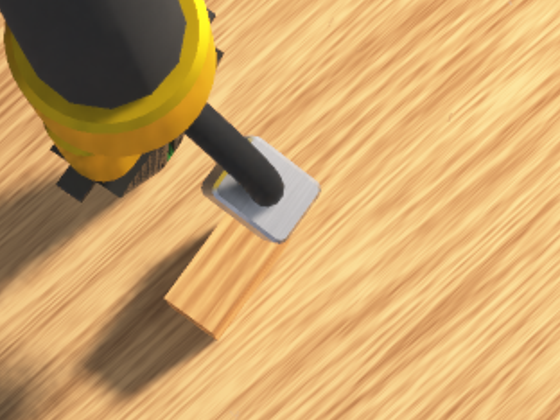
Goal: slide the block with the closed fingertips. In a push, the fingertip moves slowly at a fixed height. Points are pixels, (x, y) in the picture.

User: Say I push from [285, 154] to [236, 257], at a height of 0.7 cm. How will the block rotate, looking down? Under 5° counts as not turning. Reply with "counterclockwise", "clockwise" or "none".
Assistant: none
